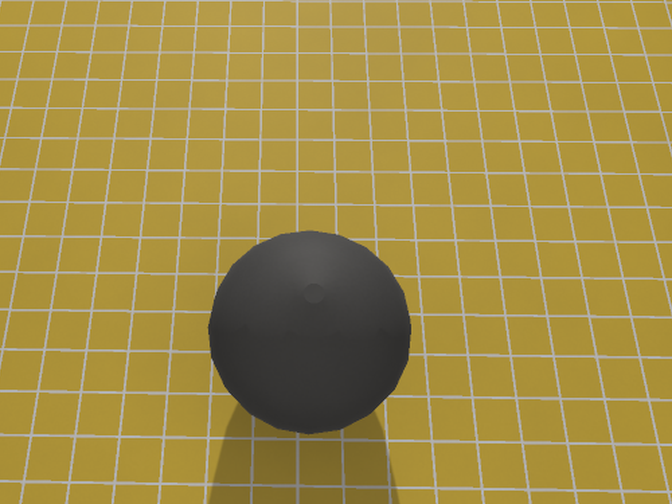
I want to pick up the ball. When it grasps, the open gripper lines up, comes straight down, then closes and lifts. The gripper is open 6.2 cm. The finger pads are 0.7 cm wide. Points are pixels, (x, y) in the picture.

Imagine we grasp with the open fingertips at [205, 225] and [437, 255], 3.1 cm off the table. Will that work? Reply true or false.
false
